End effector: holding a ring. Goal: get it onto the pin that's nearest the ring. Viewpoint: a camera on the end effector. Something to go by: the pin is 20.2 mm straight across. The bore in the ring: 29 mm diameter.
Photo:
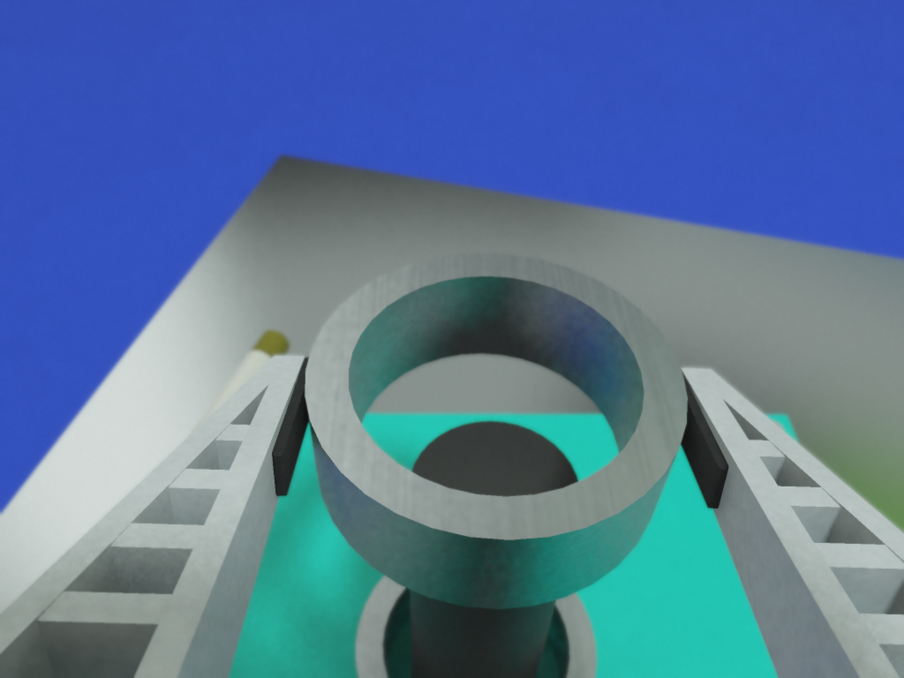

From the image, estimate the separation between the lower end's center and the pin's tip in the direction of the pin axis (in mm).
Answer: 7.4 mm

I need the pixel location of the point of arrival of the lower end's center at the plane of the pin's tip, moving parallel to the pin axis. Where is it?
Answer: (483, 486)

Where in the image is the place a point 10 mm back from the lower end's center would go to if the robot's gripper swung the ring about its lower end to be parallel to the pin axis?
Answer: (493, 388)

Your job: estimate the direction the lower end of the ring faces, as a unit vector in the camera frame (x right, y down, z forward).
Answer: [-0.03, 0.71, 0.71]

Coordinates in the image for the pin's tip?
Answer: (494, 488)

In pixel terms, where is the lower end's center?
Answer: (487, 448)
